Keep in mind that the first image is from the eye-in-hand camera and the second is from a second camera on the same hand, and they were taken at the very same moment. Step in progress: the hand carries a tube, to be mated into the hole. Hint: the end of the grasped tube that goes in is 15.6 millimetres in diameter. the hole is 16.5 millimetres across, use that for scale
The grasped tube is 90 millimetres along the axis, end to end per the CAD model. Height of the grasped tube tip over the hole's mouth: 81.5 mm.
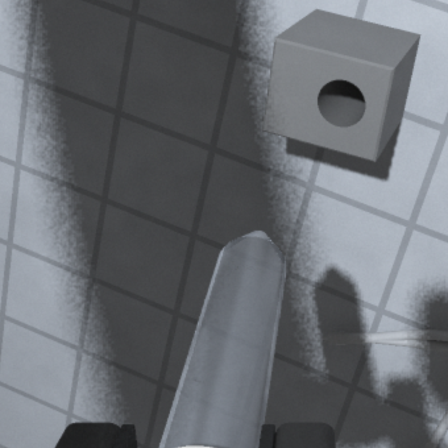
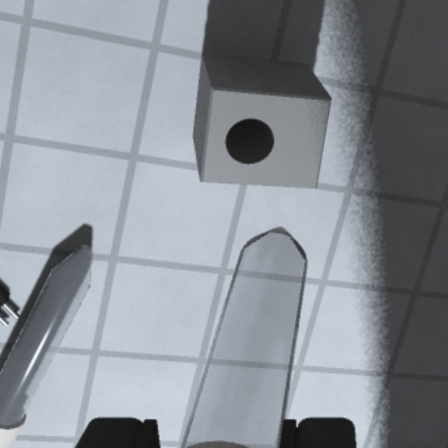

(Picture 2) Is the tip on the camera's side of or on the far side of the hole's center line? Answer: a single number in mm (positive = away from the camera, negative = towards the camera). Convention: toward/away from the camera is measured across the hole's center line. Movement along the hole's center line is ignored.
-7
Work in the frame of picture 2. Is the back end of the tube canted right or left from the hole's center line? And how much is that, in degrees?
left, 15°
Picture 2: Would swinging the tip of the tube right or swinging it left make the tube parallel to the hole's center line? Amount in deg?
left, 15°
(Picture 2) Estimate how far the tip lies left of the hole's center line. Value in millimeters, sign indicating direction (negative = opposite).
0
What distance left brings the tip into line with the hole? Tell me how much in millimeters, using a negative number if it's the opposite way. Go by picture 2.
0
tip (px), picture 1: [258, 237]
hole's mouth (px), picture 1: [341, 103]
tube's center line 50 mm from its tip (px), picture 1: [228, 367]
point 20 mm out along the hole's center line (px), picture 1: [323, 124]
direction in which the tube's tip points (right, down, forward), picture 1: [0.00, -0.36, 0.93]
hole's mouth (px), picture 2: [250, 141]
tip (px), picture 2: [279, 233]
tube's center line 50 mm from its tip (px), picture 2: [250, 363]
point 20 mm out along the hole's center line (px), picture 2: [257, 163]
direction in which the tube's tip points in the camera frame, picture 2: [0.00, -0.36, 0.93]
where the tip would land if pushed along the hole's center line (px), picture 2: [242, 123]
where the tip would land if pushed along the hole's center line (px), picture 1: [348, 123]
